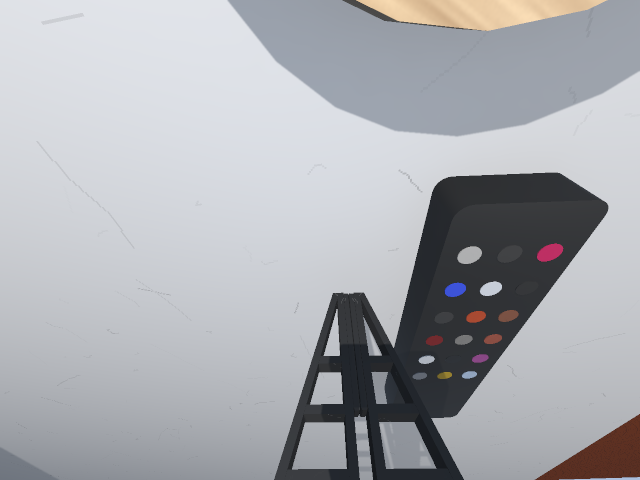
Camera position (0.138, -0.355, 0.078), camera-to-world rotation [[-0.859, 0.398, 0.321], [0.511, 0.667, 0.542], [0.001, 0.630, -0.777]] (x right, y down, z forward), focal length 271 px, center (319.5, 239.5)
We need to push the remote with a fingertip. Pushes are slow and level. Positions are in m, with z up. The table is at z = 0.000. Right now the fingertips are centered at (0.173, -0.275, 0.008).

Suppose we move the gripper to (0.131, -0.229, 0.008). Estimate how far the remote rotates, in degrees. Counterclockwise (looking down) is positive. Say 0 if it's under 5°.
-22

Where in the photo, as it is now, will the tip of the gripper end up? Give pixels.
(478, 324)

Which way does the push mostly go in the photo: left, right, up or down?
right

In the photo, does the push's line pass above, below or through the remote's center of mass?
Above it

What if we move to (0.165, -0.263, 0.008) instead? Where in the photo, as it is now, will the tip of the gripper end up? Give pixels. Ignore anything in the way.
(376, 307)

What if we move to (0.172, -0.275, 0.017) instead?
(350, 316)
